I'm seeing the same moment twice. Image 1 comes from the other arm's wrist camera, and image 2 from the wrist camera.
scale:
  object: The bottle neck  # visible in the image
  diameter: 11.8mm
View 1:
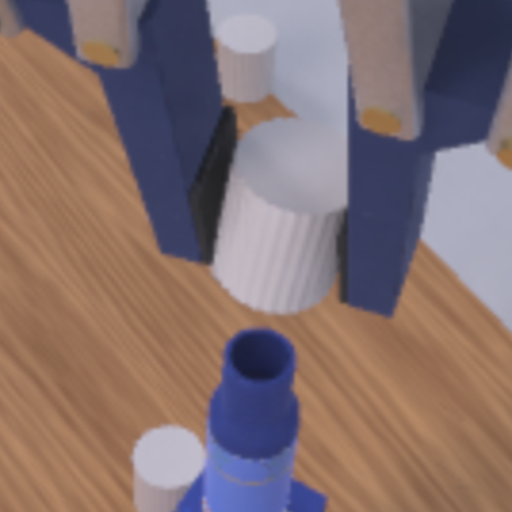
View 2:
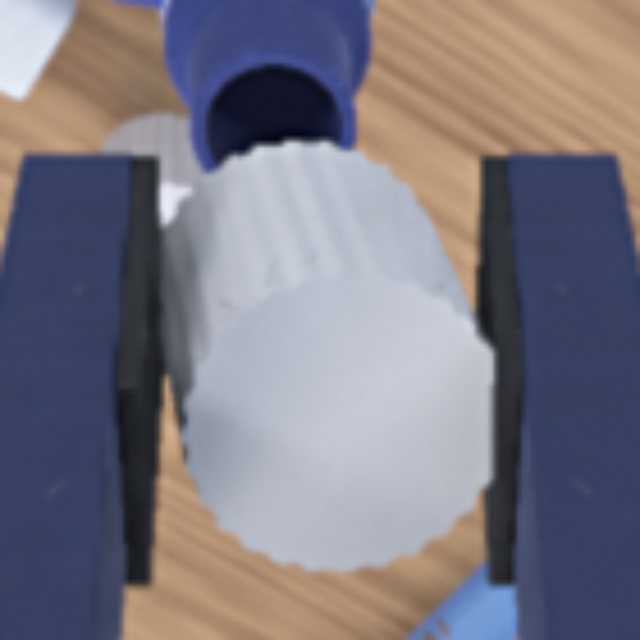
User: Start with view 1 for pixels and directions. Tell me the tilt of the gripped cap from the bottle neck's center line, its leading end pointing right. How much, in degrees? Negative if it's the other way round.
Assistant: -6

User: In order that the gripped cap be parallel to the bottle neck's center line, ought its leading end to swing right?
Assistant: Yes

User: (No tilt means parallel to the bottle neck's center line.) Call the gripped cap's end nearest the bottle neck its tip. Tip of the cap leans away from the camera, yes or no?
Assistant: No

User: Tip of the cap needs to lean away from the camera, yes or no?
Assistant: Yes
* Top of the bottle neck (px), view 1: x=260, y=356
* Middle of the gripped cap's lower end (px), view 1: x=274, y=264
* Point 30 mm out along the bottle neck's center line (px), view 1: x=271, y=241
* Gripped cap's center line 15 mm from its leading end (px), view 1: x=292, y=198
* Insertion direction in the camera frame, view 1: [0.02, 0.41, 0.91]
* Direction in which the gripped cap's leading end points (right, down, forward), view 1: [-0.09, 0.43, 0.90]
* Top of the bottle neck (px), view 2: x=273, y=129
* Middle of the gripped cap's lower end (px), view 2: x=296, y=278
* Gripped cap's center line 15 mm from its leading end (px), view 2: x=328, y=374
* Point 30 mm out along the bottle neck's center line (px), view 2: x=285, y=314
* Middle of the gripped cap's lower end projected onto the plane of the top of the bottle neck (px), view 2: x=285, y=129
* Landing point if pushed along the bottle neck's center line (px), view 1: x=264, y=357

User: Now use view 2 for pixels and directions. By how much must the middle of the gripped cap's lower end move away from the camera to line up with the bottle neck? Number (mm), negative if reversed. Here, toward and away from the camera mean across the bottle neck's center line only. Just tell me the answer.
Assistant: -0.1
